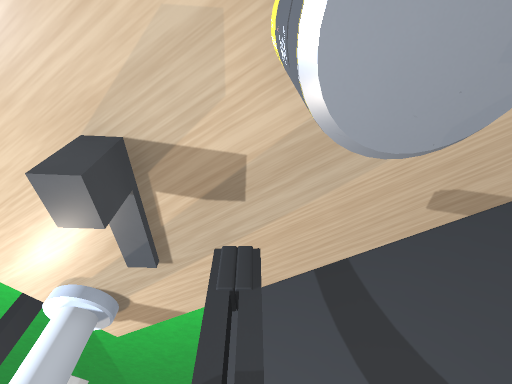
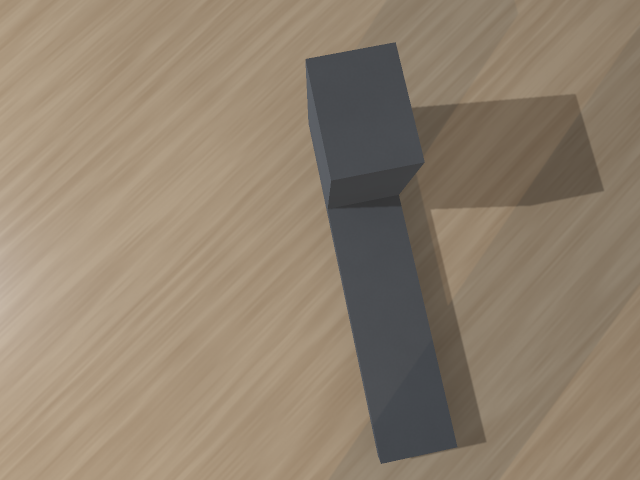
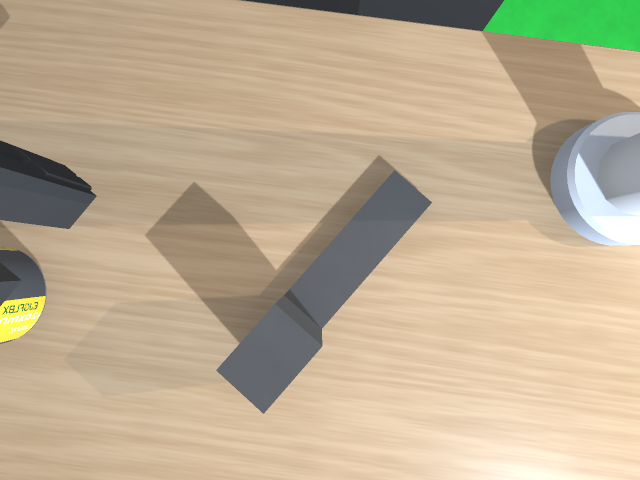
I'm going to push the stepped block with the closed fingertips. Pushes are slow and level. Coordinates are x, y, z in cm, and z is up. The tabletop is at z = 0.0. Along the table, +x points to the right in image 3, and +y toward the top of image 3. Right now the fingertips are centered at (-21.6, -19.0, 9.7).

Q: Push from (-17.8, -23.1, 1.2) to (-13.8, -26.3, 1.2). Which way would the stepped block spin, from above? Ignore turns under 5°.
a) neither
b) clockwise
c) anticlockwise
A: c
